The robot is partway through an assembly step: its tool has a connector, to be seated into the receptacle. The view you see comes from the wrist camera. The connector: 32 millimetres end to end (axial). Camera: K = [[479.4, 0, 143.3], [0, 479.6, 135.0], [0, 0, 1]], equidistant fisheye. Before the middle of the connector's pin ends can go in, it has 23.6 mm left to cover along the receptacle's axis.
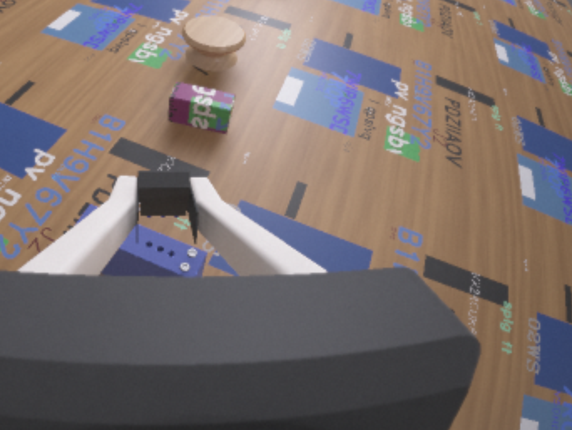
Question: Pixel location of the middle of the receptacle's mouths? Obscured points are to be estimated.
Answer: (160, 248)

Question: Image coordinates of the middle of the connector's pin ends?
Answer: (162, 215)

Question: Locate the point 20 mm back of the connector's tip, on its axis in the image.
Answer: (163, 194)

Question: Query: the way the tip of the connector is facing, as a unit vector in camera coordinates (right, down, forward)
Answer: [0.02, 0.50, 0.86]

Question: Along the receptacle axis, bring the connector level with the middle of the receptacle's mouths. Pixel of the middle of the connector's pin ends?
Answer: (160, 249)

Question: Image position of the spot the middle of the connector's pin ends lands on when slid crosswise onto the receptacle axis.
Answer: (162, 215)

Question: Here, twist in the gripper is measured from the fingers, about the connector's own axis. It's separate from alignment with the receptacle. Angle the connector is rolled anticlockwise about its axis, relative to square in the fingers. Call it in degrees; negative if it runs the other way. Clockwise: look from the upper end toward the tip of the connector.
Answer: 0

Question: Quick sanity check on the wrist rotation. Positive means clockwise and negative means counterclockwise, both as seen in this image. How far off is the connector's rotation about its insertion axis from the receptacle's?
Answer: -26°

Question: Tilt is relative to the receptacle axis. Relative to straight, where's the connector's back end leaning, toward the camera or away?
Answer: It's leaning toward the camera.

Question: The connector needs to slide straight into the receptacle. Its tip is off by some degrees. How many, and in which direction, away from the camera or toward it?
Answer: 16 degrees, away from the camera.
